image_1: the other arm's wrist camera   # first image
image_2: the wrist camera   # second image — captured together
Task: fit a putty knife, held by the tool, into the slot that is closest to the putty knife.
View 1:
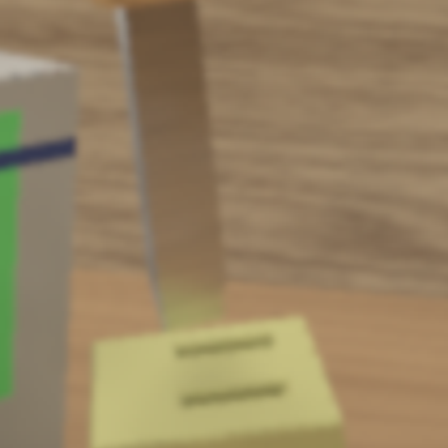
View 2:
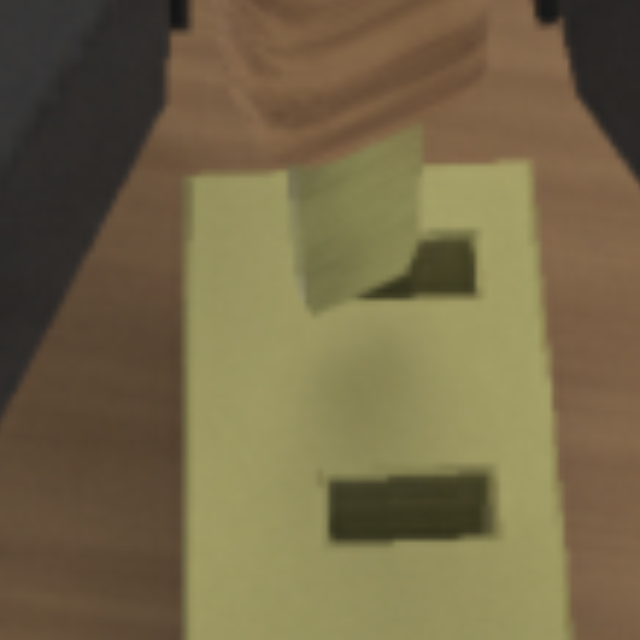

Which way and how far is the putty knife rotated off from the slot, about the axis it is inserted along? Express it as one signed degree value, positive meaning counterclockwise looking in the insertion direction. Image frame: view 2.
+23.7°
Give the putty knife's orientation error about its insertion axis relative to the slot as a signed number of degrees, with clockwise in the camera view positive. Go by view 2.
-23.7°
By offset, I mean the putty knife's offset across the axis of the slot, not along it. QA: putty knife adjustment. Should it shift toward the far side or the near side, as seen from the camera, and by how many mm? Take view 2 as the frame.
Far side, 4.2 mm
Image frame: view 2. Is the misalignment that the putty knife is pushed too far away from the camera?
No
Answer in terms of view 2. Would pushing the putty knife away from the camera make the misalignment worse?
No
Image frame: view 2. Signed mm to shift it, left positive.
-4.0 mm
